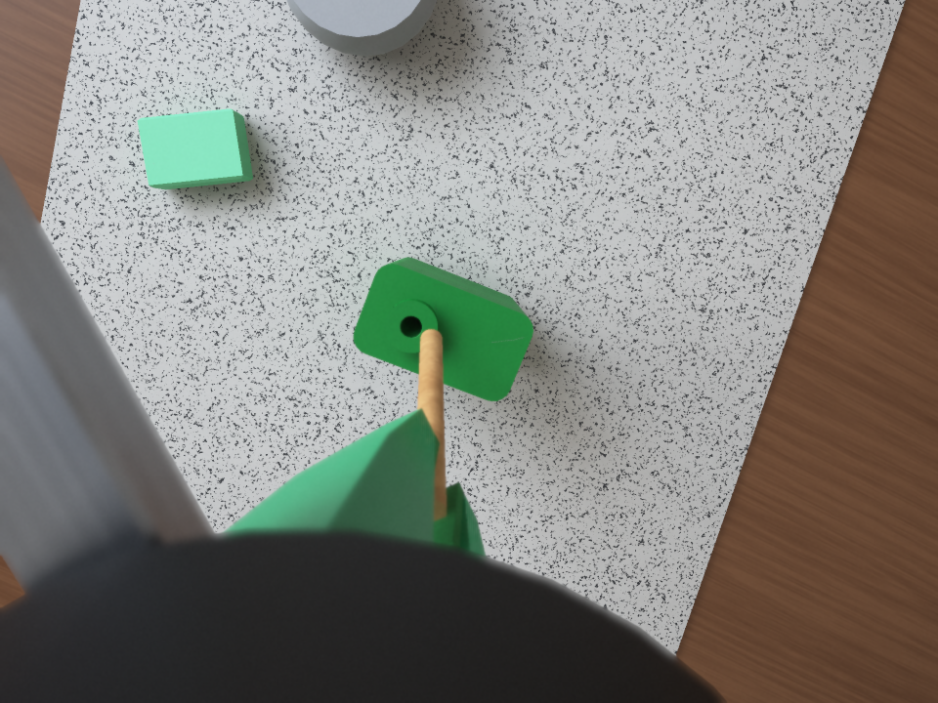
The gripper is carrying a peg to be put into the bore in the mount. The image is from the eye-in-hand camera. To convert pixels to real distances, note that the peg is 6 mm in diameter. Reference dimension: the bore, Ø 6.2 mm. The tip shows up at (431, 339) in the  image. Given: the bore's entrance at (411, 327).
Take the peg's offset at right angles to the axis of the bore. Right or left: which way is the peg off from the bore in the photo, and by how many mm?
Right, 6.1 mm
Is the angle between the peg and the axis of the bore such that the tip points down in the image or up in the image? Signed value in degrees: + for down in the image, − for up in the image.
-16
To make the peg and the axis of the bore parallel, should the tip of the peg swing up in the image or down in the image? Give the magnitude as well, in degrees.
16° down
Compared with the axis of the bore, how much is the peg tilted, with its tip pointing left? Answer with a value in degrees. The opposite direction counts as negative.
2
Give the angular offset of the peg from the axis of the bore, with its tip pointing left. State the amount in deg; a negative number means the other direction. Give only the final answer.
2
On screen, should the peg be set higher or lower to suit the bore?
higher
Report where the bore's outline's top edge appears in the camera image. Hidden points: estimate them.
(411, 316)
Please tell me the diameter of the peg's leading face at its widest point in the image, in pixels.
22
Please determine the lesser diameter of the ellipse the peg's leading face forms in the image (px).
20
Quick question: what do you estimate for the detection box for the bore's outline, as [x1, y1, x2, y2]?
[400, 316, 422, 337]
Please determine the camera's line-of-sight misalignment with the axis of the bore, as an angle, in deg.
9
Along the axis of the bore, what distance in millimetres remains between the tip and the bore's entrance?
Hard to tell when looking along the axis: probably 3 to 24 mm. A side view would help.
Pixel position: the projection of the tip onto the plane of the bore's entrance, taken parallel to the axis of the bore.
(432, 335)
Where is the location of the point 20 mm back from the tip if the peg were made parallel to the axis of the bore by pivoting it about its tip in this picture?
(427, 351)
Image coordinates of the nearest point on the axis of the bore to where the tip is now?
(409, 330)
